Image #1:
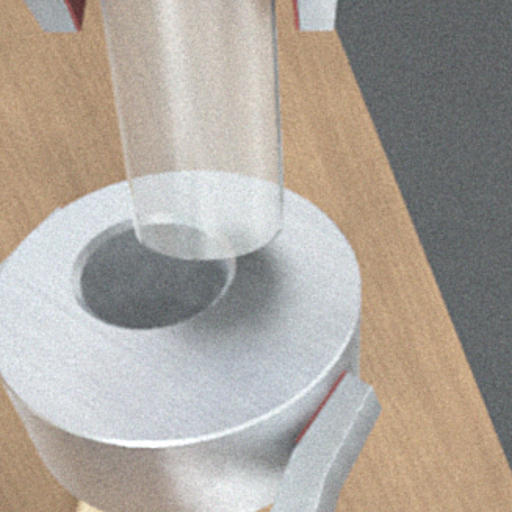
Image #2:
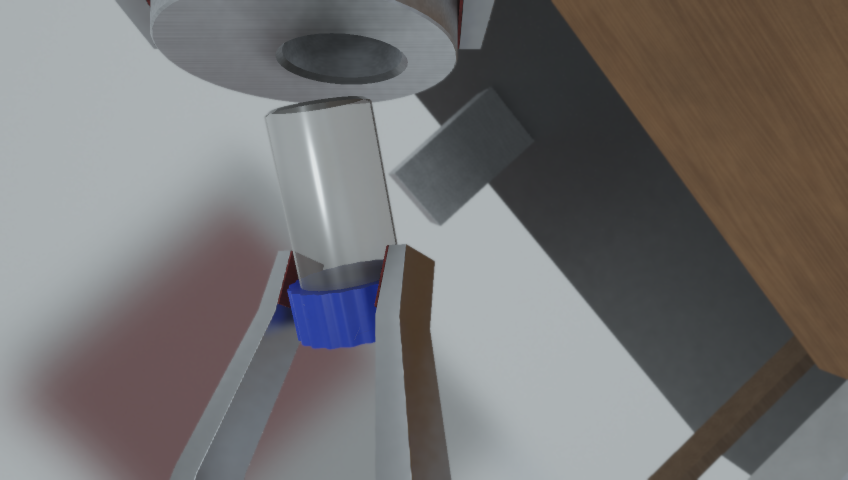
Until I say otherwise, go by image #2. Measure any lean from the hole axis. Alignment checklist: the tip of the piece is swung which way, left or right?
left
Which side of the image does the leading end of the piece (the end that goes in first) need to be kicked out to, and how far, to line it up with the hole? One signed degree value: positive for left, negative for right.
-11.8°
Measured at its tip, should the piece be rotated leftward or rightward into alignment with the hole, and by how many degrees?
Rightward, 11.8°
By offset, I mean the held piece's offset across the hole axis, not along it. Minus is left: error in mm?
-6.1 mm
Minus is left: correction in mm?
6.1 mm
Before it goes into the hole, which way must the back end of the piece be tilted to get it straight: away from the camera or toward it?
The back end must be tilted 11.5° toward the camera.
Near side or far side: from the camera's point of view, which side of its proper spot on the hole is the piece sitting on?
Far side
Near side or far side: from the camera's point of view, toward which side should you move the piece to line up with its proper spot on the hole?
Near side
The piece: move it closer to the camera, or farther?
Closer
